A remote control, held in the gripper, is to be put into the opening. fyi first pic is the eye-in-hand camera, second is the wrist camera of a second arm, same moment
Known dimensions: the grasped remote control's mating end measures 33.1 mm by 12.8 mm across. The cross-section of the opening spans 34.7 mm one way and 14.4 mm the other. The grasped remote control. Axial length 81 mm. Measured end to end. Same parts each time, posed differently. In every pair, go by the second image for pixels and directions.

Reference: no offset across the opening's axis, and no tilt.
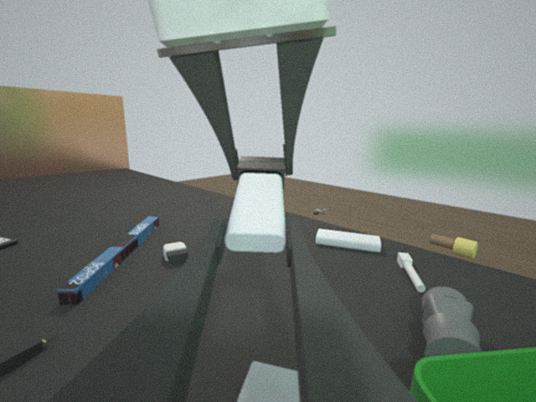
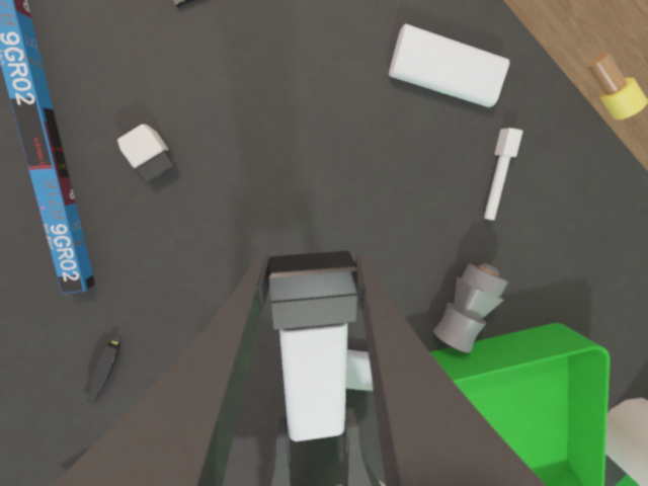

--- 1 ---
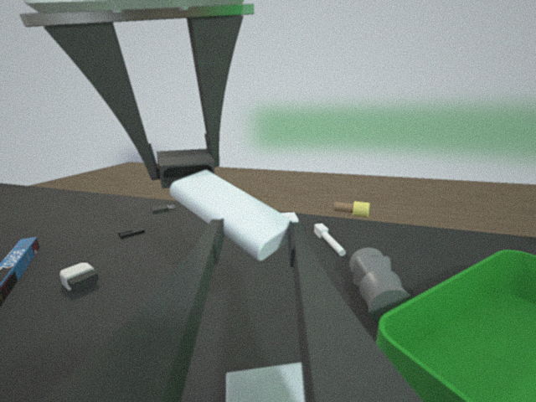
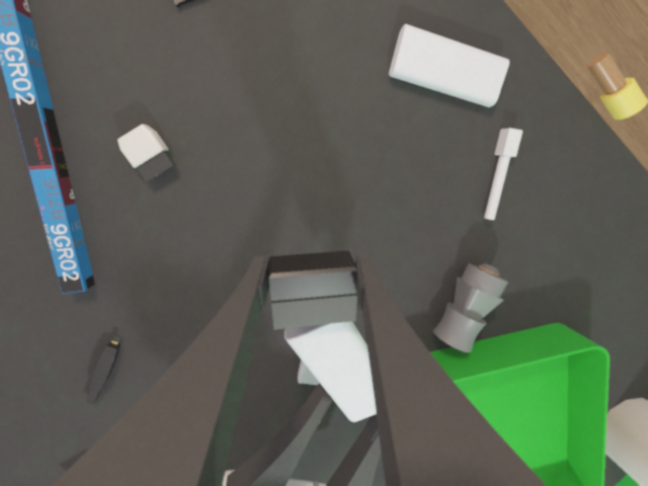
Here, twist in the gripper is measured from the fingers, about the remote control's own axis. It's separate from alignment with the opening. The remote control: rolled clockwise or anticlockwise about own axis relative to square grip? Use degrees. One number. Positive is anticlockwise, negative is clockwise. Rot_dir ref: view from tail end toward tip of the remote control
-4
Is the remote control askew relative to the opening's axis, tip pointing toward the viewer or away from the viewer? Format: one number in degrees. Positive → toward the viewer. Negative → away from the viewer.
+5
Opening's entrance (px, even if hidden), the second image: (313, 313)
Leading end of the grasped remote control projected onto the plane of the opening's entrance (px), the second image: (312, 309)

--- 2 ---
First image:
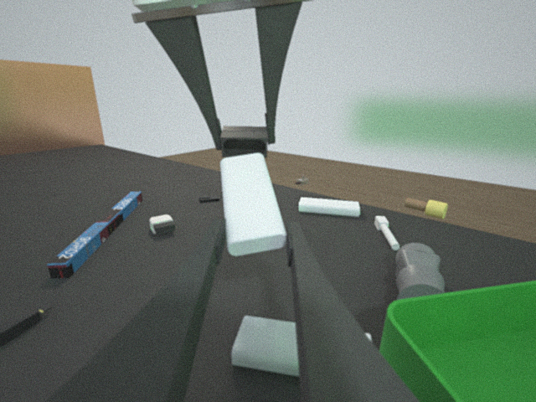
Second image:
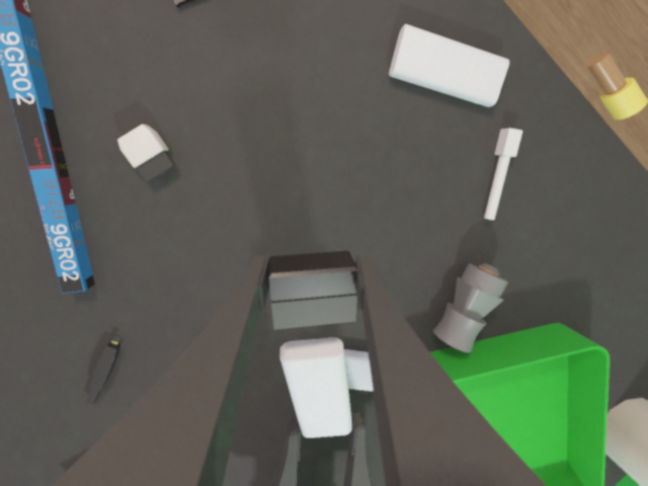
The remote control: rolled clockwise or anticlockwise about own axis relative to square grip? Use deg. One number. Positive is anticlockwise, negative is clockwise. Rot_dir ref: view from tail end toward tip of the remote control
+6
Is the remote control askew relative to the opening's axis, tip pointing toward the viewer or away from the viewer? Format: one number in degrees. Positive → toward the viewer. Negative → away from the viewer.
+9
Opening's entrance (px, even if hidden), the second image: (313, 313)
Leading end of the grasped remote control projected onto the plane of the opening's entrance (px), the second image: (310, 311)

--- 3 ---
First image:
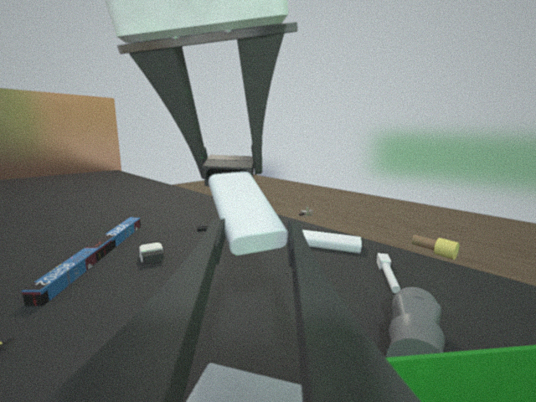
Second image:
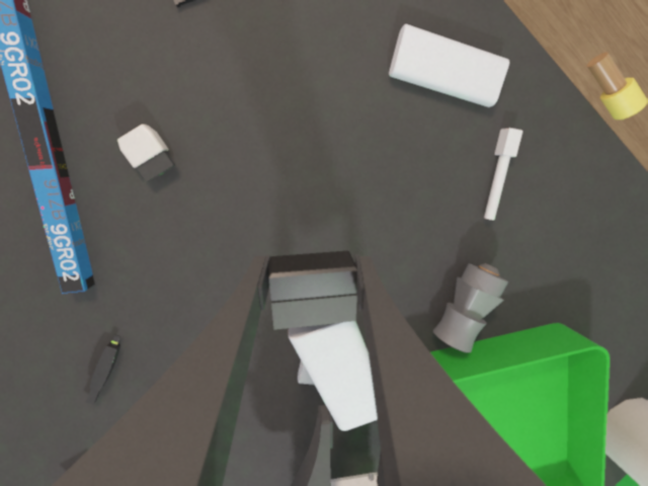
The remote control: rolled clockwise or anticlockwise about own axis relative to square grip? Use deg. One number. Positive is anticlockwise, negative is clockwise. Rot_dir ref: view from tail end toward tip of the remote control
0
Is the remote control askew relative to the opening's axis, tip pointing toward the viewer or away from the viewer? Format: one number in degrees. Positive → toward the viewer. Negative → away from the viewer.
+4
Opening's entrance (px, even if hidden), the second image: (313, 313)
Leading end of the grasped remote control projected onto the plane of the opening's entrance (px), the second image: (318, 312)

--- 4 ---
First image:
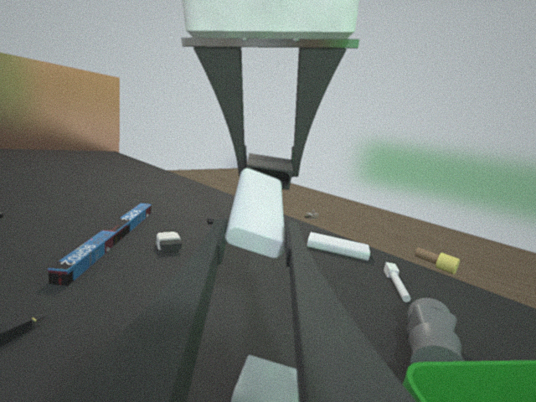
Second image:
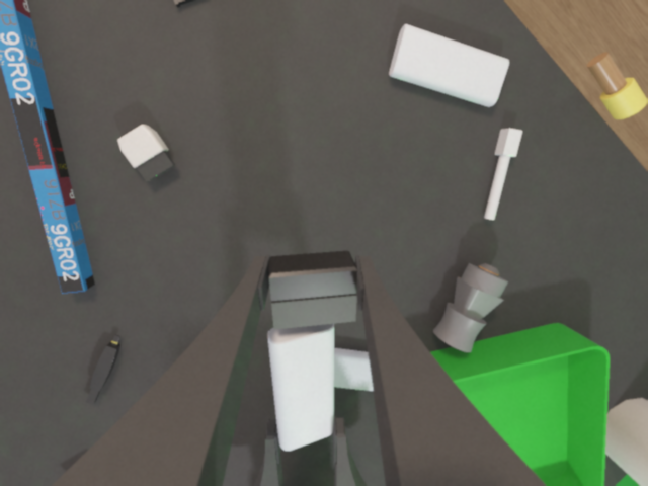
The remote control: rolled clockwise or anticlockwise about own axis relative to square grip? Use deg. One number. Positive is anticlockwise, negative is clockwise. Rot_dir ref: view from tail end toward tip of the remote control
-20
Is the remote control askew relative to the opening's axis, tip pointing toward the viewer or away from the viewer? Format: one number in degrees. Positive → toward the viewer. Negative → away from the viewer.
0
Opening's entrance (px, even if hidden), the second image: (313, 313)
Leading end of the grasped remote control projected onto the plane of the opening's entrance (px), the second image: (300, 314)
